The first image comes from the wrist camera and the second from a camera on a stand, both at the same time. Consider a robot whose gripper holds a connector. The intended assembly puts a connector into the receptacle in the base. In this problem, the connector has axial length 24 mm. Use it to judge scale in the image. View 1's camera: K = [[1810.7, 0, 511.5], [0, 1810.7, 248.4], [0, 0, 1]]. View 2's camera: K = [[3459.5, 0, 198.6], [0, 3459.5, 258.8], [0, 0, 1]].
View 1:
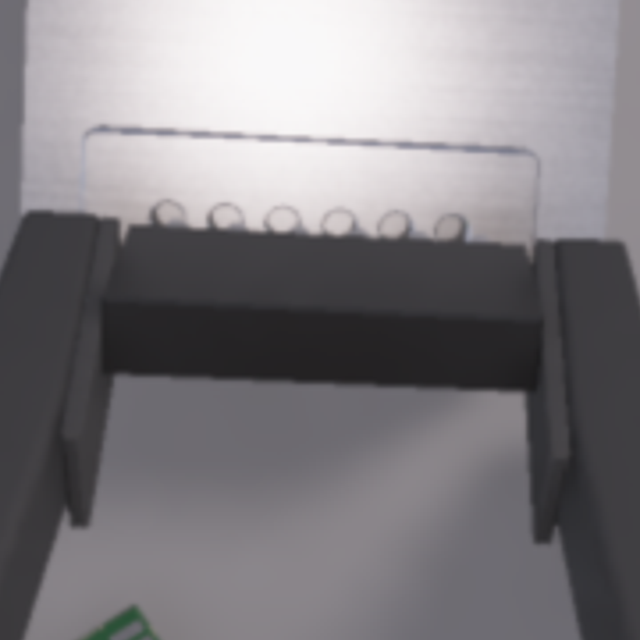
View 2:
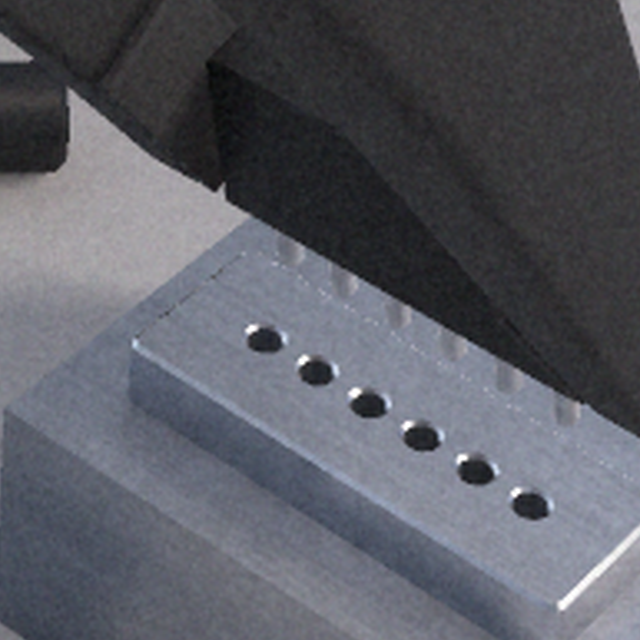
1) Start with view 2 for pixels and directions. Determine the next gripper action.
Tilt the connector's tail end 8.2° right and 11.2° away from the camera, pivoting on its leading end. Shift the connector 1.2 mm left and 0.7 mm away from the camera. Then slide it straight in.
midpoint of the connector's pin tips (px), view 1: (329, 237)
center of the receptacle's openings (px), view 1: (311, 225)
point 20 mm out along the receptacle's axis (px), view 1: (314, 249)
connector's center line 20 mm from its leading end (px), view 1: (324, 327)
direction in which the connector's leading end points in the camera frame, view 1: [-0.08, -0.34, 0.94]
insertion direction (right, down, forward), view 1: [-0.12, -0.11, 0.99]
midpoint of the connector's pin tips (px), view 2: (425, 334)
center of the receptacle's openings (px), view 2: (395, 419)
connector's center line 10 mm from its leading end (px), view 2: (419, 251)
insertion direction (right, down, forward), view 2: [-0.08, 0.73, 0.68]
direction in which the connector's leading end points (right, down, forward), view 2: [0.10, 0.61, 0.79]
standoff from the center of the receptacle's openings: 10.0 mm
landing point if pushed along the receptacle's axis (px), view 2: (409, 428)
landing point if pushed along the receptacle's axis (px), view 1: (326, 226)
